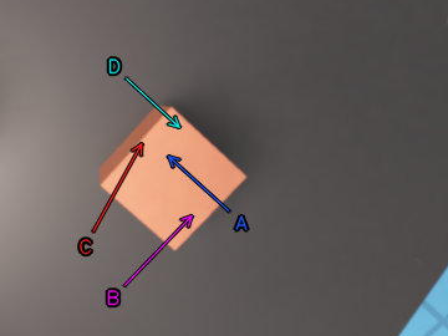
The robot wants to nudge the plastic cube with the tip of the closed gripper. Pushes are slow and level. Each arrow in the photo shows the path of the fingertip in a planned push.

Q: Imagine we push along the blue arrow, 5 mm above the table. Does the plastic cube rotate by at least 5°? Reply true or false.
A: true
